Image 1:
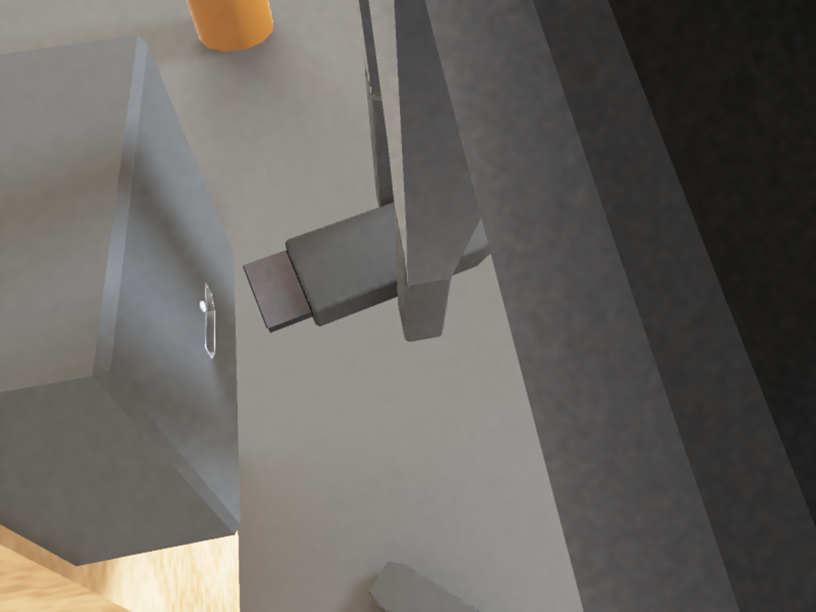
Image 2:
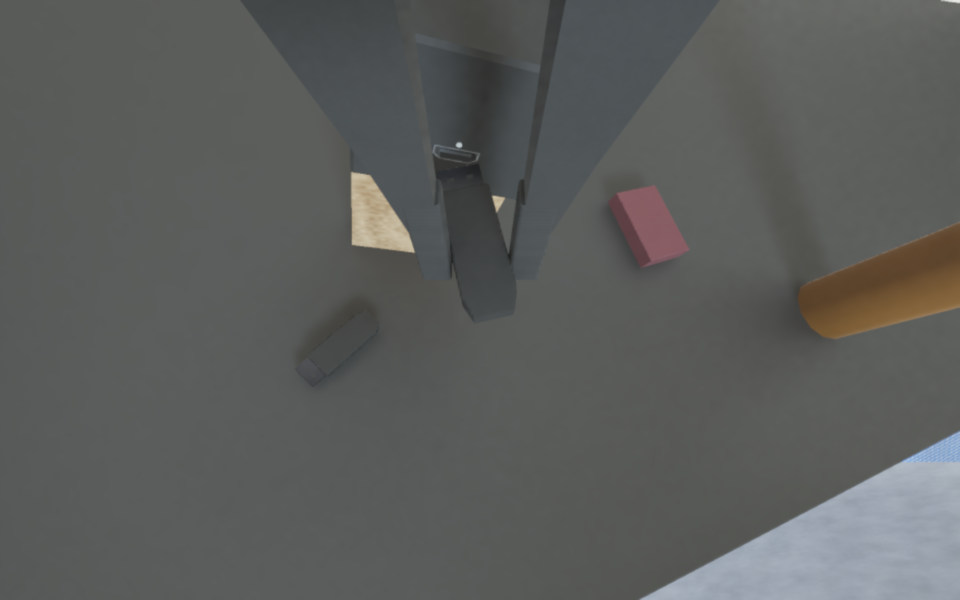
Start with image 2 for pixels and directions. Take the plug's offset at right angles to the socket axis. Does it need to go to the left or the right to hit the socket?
left
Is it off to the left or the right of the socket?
right
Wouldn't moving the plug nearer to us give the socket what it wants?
No
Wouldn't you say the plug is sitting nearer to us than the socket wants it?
Yes
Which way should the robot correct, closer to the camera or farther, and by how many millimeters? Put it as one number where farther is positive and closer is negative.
+4 mm
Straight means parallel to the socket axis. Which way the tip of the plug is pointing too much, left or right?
It points too much to the left.
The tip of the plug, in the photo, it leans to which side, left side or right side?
left
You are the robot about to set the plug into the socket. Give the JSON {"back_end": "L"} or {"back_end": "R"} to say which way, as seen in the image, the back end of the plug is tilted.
{"back_end": "R"}
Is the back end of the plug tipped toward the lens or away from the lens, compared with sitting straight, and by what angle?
Away from the lens, 3°
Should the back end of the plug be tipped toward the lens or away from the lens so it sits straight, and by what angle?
Toward the lens, 3°
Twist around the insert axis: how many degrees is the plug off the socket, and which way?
16°, counterclockwise
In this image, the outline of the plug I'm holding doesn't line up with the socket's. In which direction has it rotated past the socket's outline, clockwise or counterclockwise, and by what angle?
Counterclockwise, 16°.
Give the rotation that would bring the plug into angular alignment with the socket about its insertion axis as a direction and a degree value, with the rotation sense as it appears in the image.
clockwise 16 deg
